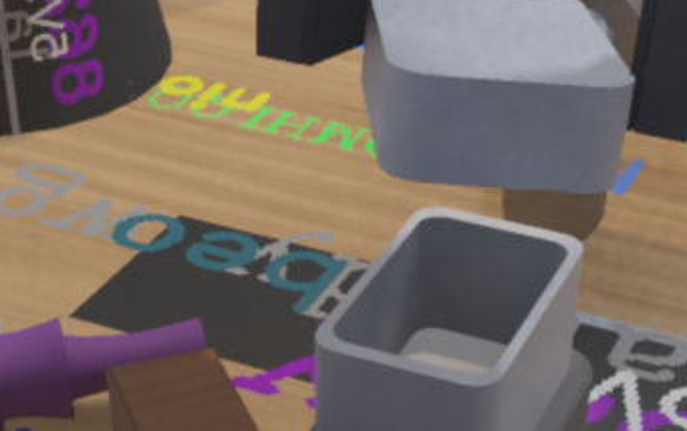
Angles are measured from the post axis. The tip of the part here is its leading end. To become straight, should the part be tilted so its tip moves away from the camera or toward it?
It should be tilted so its tip moves away from the camera.

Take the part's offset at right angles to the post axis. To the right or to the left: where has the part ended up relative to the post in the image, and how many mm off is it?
To the right, 1.9 mm

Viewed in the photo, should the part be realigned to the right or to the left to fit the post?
Left

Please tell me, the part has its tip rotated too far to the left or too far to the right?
Too far to the left.
